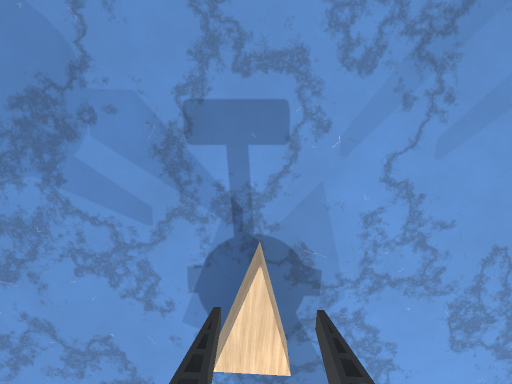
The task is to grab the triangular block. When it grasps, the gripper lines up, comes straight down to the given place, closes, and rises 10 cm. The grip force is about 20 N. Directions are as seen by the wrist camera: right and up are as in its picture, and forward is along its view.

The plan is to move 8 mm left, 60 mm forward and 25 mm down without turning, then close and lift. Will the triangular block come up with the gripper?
Yes.
